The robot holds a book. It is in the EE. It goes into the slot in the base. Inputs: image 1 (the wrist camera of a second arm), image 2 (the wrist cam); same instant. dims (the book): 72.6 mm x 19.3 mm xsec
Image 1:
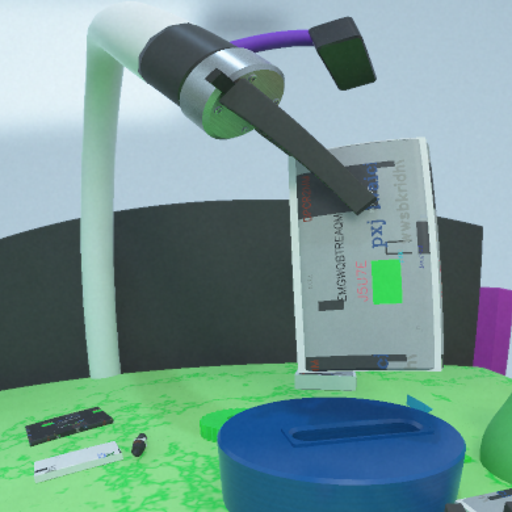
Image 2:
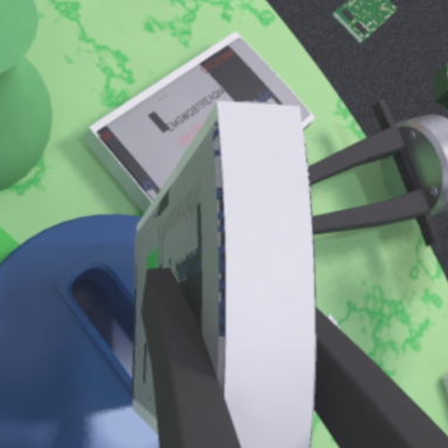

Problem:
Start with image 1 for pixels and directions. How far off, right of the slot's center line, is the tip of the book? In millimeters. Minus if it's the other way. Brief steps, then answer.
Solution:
Tip at [371, 370], slot at [359, 428]
Gap along the axis ≈ 33.0 mm
Pushed straight in, it lands at [367, 431]
Its miss has a component of 8.6 px right
Scale that way ≈ 1.87 px/mm
Offset = 8.6 / 1.87 = 4.6 mm
Final answer: +4.6
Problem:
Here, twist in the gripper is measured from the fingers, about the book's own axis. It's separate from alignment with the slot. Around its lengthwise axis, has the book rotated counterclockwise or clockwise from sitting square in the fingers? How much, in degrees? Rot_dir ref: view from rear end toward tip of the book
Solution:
clockwise, 3 degrees
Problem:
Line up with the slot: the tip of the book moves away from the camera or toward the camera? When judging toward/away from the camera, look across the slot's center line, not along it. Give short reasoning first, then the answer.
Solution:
Image 1: tip at [371, 370], slot at [359, 428]
Image 2: tip at [157, 315], slot at [131, 338]
Let g be the gap along the axis, d the offset away from image 1's camera, and s the offset to the right in image 1
s ≈ 4.6 mm
In image 1 it looks 29.9 mm out along the axis: 0.95 g + 0.32 d = 29.9
In image 2 it looks 13.0 mm out along the axis: 0.24 g - 0.94 d + 0.23 s = 13.0
Solving: g = 32.9 mm, d = -4.3 mm
Final answer: away
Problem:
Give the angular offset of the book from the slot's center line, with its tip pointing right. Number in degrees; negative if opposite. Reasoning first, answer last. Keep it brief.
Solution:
Tip at [371, 370]
50 mm back along its center line: [367, 272]
If it were straight, that would be at [376, 271]
The difference has a component of 9.0 px left
At about 2.04 px/mm, that's 9.0 / 2.04 = 4.4 mm
Its rear end leans asin(4.4 / 50) = 5° that way, so its tip points right
Final answer: +5
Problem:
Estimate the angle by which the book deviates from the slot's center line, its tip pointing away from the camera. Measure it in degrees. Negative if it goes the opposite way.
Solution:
-7
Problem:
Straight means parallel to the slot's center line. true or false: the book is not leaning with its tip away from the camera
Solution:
true
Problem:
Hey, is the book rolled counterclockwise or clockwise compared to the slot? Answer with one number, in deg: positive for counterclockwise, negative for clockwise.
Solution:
-38
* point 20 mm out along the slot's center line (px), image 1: [361, 392]
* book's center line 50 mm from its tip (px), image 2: [186, 309]
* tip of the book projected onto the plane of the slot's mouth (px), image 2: [138, 326]
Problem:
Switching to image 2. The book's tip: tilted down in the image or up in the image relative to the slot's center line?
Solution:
up
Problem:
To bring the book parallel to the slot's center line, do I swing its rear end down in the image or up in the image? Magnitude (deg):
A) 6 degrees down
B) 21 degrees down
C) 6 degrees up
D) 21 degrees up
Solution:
C
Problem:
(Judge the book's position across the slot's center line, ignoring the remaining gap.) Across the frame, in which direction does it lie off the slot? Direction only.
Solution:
right
